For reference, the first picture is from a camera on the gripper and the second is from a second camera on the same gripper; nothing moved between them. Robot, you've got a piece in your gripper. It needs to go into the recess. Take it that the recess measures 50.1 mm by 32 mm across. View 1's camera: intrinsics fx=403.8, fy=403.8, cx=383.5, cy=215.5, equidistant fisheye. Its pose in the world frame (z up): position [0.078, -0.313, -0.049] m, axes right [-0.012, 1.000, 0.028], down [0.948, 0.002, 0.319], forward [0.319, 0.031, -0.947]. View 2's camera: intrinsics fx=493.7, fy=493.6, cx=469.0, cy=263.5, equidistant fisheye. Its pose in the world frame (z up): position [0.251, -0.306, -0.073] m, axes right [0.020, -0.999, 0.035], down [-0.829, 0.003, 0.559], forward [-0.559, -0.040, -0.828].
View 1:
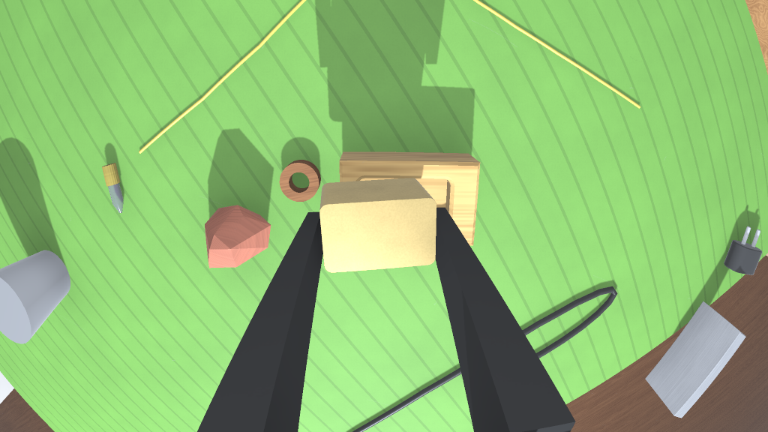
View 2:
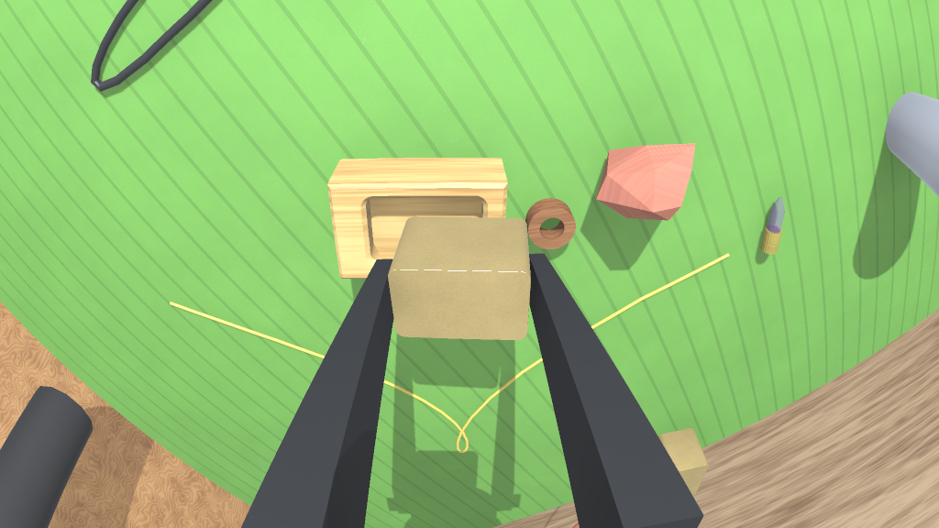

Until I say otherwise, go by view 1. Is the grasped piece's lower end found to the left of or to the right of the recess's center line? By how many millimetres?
Left, 17.3 mm

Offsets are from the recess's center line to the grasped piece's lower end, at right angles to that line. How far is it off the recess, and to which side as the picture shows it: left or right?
17.3 mm to the left

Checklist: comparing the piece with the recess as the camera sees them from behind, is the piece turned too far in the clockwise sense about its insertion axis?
No

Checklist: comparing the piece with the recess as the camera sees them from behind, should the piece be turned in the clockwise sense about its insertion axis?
Yes

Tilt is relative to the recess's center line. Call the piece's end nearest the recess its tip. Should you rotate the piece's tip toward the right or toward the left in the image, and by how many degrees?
Toward the right, 5°

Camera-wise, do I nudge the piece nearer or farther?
farther

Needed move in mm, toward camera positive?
-4.7 mm
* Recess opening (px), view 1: (404, 207)
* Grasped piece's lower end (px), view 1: (371, 209)
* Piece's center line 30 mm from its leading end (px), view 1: (377, 230)
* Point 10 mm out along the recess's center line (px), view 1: (405, 213)
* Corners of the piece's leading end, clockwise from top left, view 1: (321, 183), (418, 177), (418, 234), (325, 241)
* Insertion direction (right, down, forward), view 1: [-0.03, -0.32, 0.95]
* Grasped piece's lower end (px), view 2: (466, 250)
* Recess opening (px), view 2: (424, 232)
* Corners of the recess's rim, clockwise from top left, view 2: (364, 200), (483, 199), (481, 263), (370, 263)
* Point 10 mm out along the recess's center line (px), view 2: (423, 244)
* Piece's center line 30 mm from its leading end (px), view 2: (461, 293)
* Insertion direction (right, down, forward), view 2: [-0.03, -0.56, 0.83]
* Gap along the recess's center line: 10.6 mm
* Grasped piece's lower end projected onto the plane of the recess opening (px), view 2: (465, 237)
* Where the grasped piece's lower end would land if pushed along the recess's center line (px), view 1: (371, 203)

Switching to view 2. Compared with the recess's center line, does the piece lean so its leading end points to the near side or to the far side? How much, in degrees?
0°
